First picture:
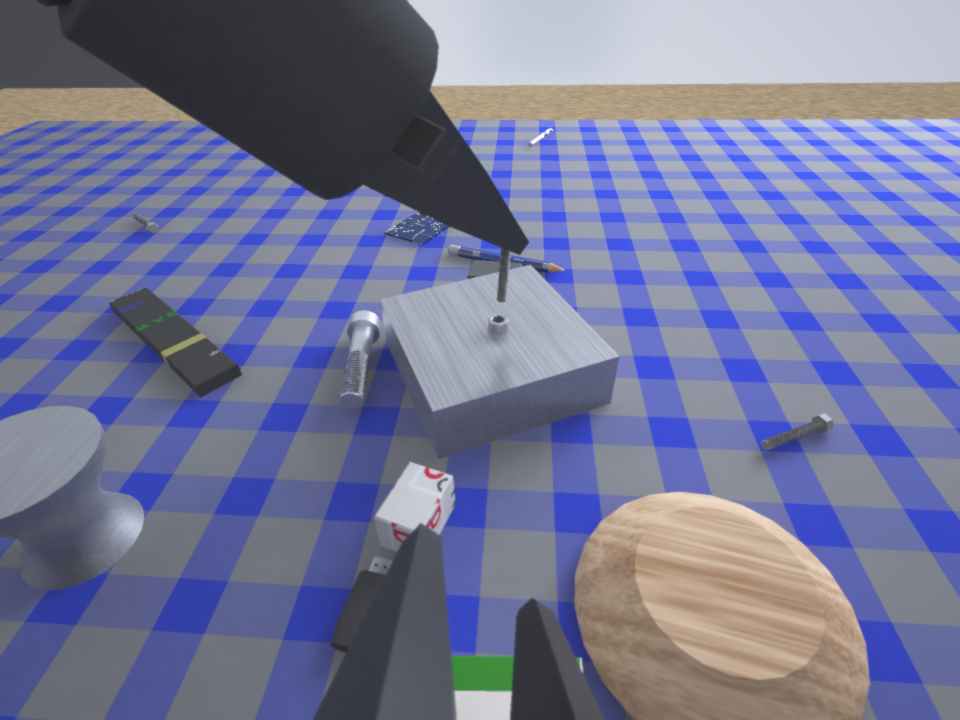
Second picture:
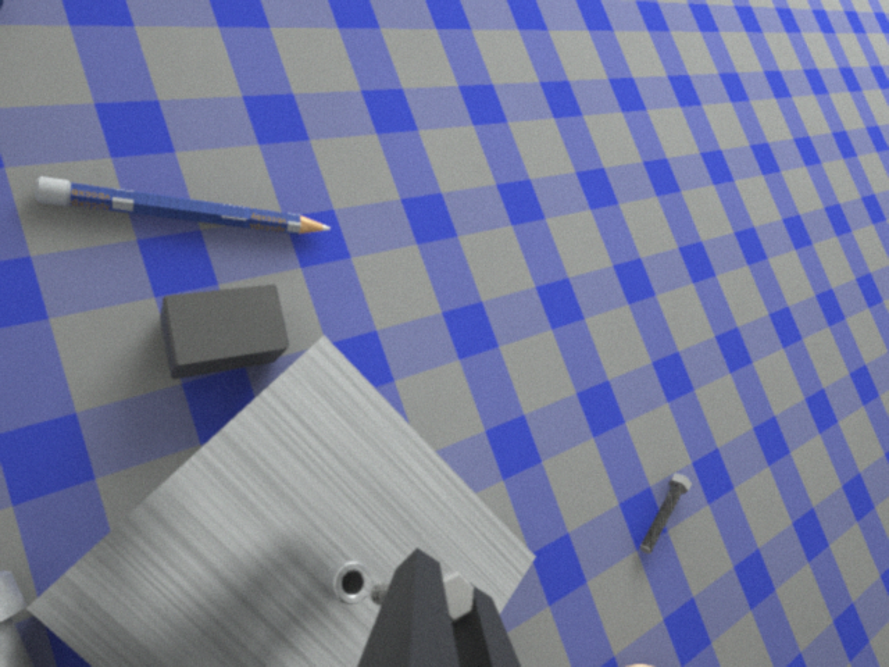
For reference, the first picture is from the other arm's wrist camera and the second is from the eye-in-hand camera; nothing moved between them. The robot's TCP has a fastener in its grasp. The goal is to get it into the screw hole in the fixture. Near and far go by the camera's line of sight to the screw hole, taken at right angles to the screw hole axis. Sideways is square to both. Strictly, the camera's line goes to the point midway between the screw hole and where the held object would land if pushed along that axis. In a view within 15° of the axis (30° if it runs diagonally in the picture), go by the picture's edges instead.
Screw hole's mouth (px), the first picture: (498, 318)
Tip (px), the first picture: (501, 300)
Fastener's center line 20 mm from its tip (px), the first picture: (504, 262)
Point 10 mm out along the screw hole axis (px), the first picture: (498, 302)
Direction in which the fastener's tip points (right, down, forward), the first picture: [-0.05, 0.80, 0.59]
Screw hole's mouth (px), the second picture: (353, 583)
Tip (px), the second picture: (379, 593)
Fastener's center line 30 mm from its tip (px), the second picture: (438, 596)
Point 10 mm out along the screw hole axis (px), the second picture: (366, 586)
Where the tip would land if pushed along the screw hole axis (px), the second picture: (361, 588)
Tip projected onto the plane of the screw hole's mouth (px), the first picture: (501, 321)
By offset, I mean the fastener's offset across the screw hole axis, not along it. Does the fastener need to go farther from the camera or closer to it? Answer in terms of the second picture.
Closer to the camera, by 2.7 mm.
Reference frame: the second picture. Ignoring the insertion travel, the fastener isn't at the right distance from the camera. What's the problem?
It's too far from the camera.
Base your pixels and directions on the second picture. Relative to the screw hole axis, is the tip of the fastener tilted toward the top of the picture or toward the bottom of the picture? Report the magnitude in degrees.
Down, 5 degrees
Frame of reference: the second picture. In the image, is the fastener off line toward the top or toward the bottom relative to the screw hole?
Toward the bottom
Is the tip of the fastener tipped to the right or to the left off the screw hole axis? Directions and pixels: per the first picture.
Left
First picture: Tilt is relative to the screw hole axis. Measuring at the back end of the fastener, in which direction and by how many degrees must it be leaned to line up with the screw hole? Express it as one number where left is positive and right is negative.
+4°
